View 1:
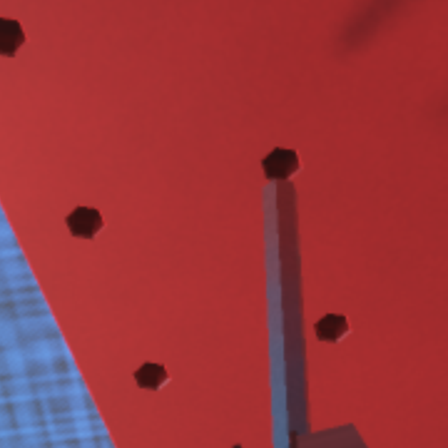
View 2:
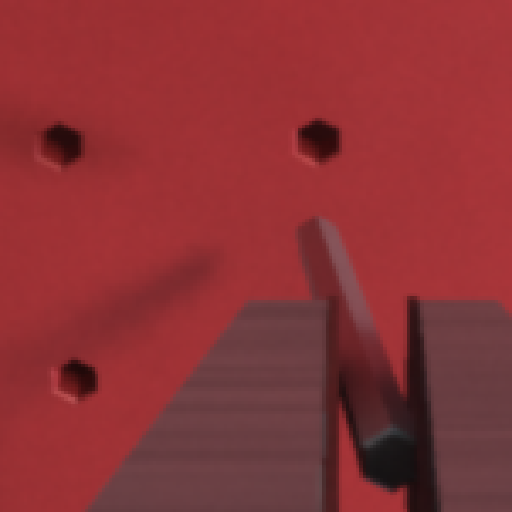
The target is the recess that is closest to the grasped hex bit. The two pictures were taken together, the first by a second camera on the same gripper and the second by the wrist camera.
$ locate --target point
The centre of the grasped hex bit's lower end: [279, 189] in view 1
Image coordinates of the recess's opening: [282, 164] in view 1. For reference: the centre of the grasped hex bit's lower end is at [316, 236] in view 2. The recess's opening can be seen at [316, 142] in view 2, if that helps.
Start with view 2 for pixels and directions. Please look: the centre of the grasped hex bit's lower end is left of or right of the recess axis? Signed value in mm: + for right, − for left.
0.3

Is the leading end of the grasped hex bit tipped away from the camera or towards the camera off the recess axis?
away

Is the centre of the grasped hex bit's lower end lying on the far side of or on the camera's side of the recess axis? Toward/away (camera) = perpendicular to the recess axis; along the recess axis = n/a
far side

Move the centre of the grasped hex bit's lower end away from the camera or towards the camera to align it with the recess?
towards
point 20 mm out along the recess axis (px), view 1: [295, 264]
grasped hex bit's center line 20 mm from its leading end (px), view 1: [286, 335]
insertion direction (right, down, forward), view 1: [-0.01, -0.69, 0.72]
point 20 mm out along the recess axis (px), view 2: [312, 238]
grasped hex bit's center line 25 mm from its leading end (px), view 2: [341, 310]
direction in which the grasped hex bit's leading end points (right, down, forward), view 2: [-0.09, -0.03, 1.00]
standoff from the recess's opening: 11.5 mm
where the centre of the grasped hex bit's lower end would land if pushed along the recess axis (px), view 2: [318, 182]
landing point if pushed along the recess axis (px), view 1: [272, 135]
